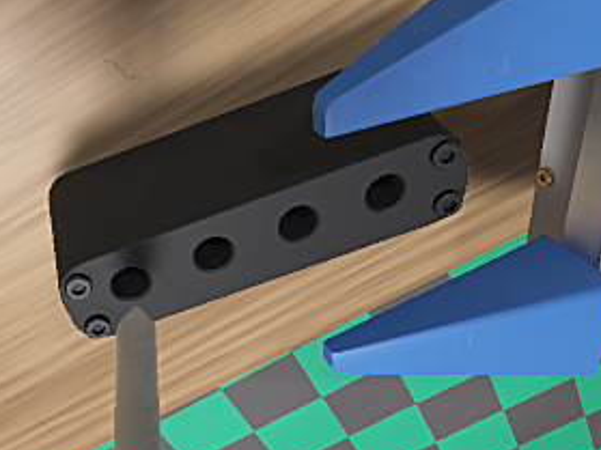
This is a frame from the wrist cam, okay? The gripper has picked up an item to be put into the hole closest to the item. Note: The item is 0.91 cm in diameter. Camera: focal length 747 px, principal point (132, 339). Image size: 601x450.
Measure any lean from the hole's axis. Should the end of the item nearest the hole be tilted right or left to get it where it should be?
left
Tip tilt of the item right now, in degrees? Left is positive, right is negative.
-8°
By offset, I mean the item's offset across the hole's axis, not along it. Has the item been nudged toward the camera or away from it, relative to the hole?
Away from it
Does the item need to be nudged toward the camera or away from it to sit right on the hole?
Toward it
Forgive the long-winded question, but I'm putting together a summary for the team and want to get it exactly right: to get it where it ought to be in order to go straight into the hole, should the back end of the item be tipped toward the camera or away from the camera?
Away
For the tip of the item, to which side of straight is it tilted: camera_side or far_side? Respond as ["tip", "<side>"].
["tip", "far_side"]
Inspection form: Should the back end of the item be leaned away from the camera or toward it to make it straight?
The back end should be leaned 4° away from the camera.
